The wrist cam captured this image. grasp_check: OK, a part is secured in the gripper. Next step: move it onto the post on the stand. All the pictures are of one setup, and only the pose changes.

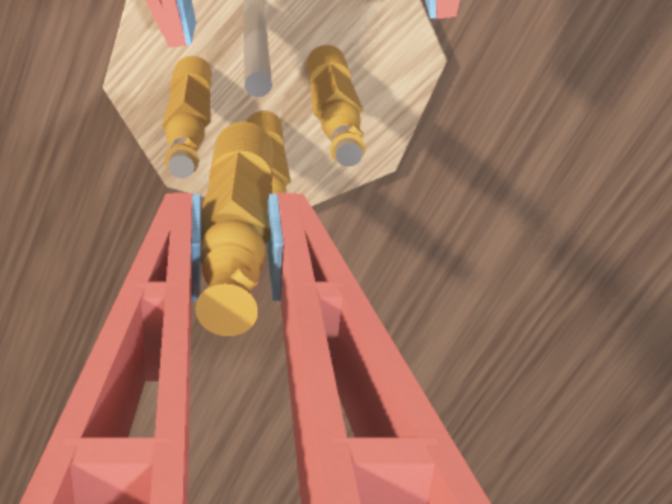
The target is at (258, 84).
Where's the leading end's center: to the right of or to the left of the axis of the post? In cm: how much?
left, 0.4 cm
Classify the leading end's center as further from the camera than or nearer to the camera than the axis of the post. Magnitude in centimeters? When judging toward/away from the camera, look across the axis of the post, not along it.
further, 0.2 cm
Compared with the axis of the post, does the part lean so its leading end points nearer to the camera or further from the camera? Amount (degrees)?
further, 4°
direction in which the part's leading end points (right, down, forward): [0.09, -0.37, 0.93]
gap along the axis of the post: 3.0 cm

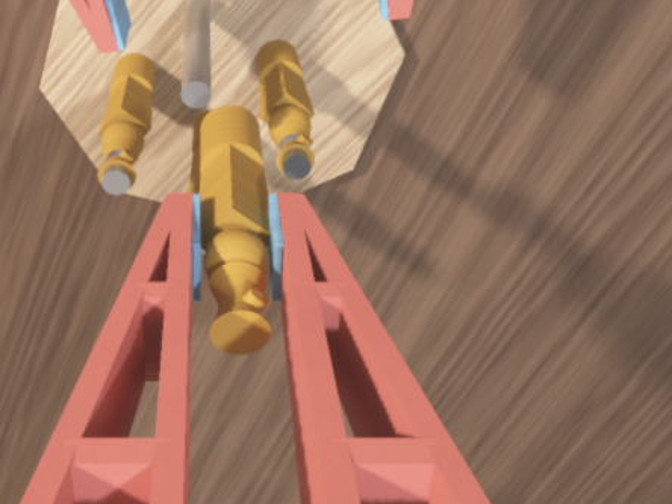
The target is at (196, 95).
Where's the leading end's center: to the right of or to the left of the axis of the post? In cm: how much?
right, 0.7 cm
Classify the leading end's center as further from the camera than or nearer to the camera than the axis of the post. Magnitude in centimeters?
further, 0.2 cm
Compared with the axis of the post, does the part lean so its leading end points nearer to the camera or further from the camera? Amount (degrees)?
nearer, 2°
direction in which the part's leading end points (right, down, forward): [0.00, -0.50, 0.86]
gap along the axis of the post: 1.3 cm

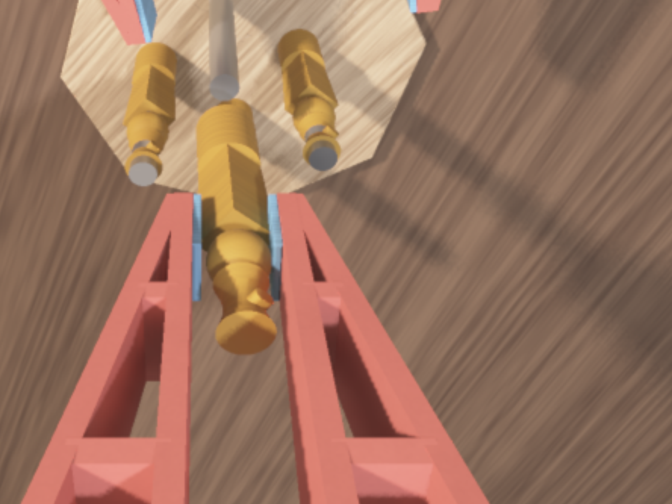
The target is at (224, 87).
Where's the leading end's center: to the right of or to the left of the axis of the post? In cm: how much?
0.0 cm
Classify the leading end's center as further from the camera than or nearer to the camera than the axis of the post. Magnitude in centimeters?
further, 0.2 cm
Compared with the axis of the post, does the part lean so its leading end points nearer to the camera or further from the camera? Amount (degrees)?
nearer, 1°
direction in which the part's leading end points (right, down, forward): [-0.03, -0.51, 0.86]
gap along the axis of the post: 1.5 cm

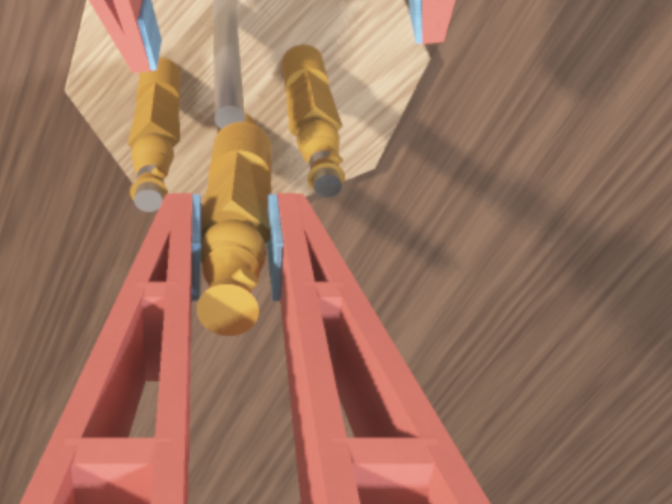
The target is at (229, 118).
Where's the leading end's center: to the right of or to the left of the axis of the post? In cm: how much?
right, 0.2 cm
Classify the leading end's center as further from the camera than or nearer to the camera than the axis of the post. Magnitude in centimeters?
0.0 cm
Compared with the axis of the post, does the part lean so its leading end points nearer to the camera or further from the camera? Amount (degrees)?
further, 10°
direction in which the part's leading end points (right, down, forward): [0.08, -0.37, 0.93]
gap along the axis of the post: 1.2 cm

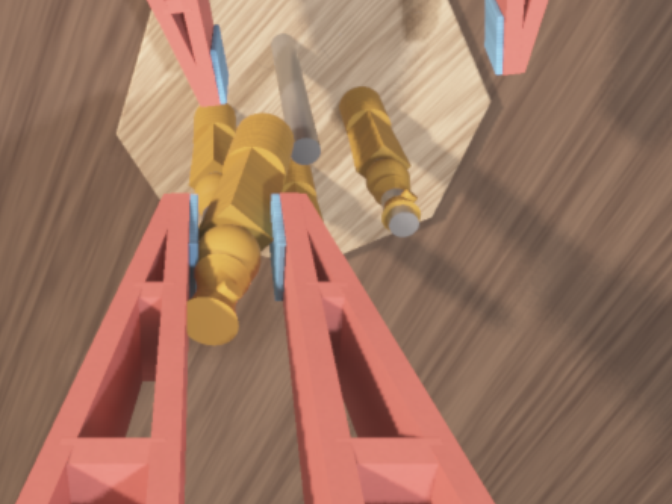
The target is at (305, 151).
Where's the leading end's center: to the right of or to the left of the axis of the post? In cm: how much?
left, 0.8 cm
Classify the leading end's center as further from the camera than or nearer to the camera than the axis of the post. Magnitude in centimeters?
nearer, 0.7 cm
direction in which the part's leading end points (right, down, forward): [0.21, -0.44, 0.87]
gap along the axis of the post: 0.4 cm

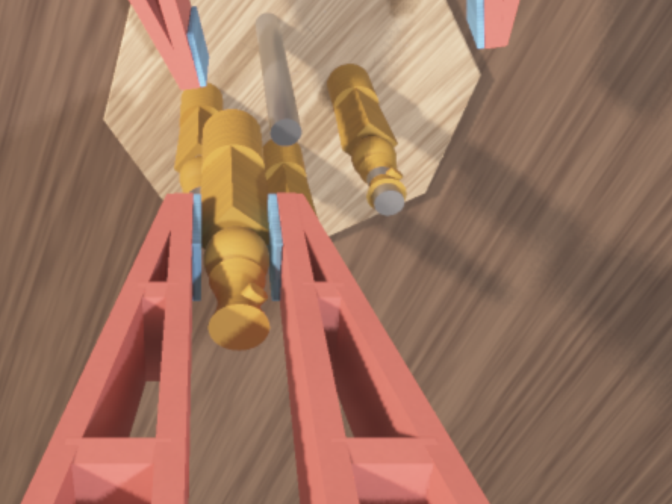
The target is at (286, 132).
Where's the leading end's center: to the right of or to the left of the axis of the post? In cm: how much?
left, 1.2 cm
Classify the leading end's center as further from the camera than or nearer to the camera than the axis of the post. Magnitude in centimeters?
nearer, 0.3 cm
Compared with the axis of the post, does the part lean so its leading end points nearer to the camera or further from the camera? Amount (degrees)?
0°
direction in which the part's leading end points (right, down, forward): [0.01, -0.47, 0.88]
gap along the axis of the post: 0.3 cm
